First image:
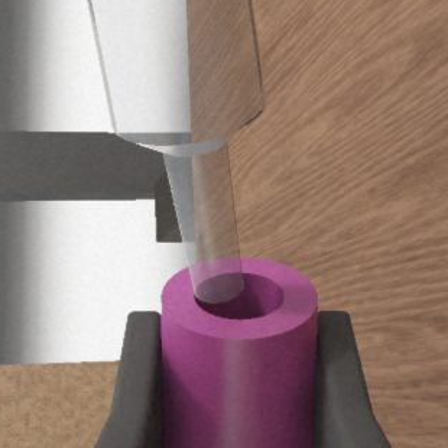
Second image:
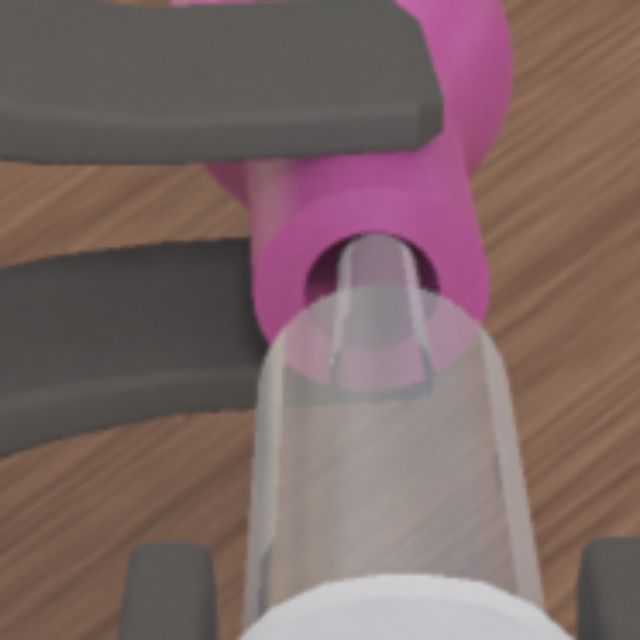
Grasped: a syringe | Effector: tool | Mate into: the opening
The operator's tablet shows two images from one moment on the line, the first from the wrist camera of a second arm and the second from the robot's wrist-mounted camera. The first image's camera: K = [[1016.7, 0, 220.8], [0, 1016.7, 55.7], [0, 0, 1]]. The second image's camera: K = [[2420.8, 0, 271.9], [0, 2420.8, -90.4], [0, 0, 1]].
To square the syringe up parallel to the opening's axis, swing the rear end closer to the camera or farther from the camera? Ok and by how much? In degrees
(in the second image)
9° farther

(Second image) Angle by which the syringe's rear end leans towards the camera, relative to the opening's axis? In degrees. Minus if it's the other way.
9

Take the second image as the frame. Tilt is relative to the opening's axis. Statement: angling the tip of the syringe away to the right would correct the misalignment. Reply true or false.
false

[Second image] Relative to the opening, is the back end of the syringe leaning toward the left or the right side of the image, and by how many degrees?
Toward the left side, 2 degrees

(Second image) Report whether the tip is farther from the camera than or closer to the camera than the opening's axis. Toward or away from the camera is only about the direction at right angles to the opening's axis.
closer

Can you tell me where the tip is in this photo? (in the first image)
(219, 288)

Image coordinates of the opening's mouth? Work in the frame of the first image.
(239, 295)

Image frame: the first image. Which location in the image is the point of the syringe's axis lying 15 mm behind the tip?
(194, 143)

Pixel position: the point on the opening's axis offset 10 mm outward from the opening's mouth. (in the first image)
(239, 196)

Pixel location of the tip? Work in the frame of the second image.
(377, 269)

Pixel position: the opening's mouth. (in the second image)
(371, 291)

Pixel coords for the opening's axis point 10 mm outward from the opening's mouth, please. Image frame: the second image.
(383, 382)

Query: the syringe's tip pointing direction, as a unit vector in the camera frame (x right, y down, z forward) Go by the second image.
[0.02, -0.25, 0.97]

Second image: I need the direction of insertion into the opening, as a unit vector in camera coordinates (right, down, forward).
[-0.03, -0.38, 0.92]

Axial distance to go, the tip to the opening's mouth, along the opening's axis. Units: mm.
0.5 mm

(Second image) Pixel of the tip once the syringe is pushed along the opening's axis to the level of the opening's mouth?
(376, 264)

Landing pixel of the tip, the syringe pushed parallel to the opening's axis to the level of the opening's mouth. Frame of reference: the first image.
(219, 293)
